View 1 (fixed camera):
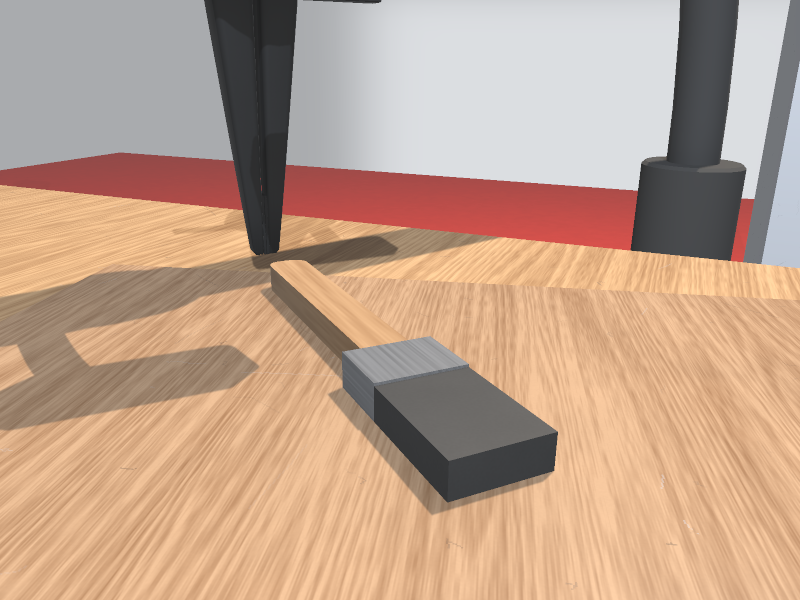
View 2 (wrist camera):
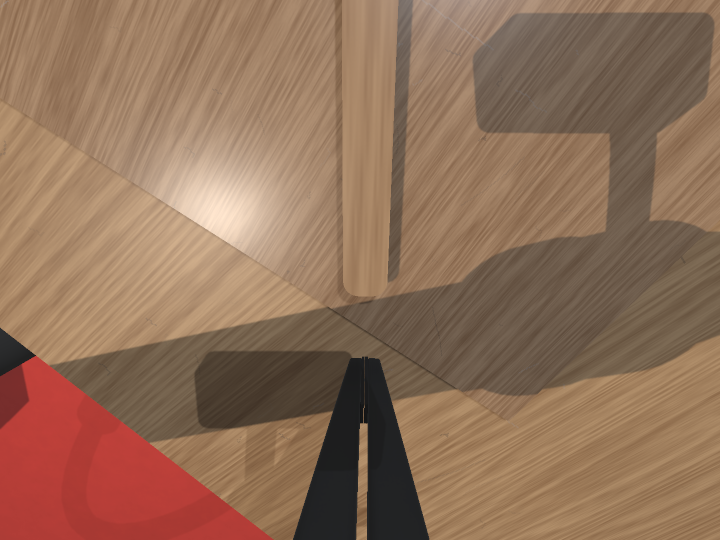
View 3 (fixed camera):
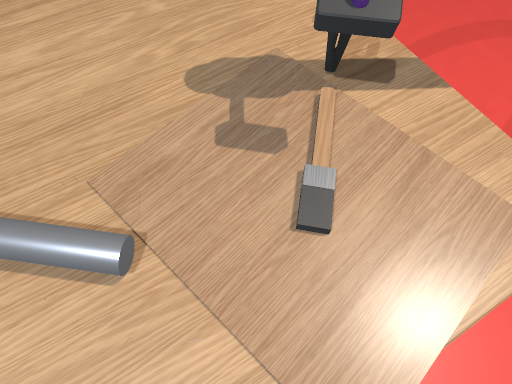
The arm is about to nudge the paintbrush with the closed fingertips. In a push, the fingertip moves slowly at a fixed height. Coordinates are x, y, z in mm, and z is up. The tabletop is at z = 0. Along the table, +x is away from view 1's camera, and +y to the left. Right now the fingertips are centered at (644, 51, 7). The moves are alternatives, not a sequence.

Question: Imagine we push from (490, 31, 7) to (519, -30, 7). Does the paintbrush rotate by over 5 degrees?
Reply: Yes.

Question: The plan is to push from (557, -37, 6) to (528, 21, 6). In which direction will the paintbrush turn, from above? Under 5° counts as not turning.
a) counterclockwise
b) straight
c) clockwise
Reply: a

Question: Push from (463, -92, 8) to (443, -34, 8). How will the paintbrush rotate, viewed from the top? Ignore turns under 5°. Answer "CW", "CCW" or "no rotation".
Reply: CW

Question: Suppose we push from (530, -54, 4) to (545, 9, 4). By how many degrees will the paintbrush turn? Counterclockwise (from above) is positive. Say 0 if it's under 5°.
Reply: 14

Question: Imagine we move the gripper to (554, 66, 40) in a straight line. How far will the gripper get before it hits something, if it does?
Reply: All the way
